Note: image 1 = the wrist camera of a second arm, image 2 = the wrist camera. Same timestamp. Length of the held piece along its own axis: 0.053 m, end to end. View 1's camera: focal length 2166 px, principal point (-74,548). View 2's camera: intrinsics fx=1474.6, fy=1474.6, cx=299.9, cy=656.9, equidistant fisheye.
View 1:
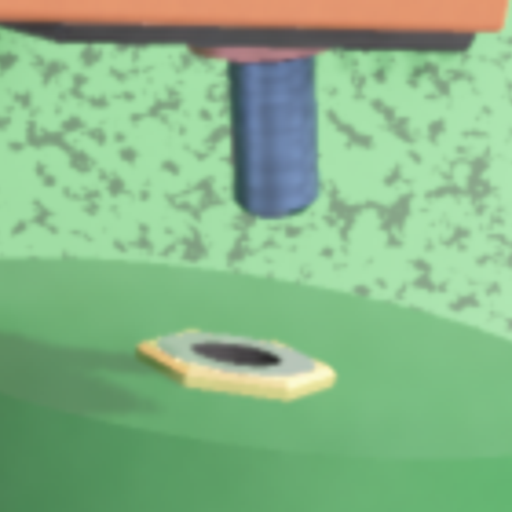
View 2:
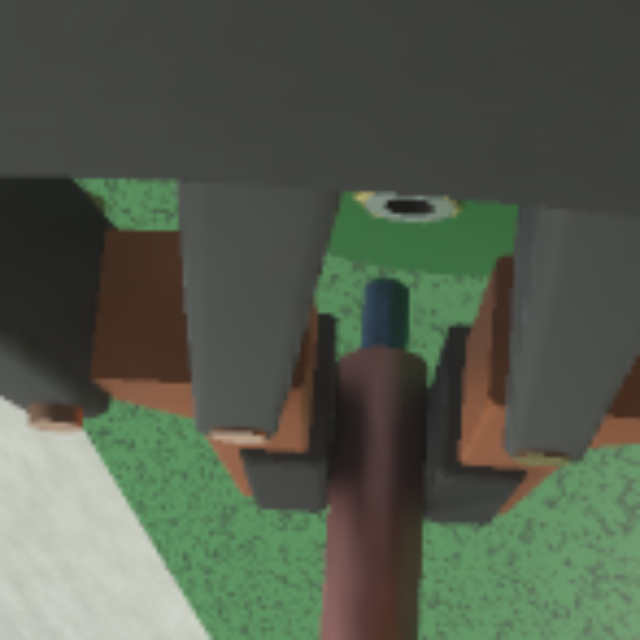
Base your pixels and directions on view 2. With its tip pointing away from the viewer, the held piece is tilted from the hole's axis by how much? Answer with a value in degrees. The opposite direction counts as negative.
14
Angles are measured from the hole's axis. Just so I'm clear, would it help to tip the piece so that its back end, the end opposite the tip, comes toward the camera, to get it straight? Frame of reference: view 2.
No
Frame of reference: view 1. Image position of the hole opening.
(236,354)
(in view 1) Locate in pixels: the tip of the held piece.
(276,209)
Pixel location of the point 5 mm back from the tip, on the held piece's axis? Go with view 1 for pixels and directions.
(273,133)
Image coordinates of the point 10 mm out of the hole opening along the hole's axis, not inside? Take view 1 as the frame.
(260,206)
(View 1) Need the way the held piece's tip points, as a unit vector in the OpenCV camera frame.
[0.10, 0.89, 0.44]
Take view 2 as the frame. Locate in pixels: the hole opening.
(409,206)
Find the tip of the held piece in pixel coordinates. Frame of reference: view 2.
(386,285)
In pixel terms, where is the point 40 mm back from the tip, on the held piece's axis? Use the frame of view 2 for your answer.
(370,610)
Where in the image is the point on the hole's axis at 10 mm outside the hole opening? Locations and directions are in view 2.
(404,286)
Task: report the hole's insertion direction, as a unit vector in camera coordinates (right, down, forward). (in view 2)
[0.08, -1.00, 0.03]
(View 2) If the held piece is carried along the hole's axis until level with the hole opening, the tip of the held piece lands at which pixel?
(392,204)
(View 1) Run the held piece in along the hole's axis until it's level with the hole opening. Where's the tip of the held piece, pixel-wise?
(250,363)
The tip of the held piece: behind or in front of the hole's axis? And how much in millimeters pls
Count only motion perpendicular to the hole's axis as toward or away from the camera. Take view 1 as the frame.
In front, 1.8 mm
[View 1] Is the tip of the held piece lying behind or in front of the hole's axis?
In front
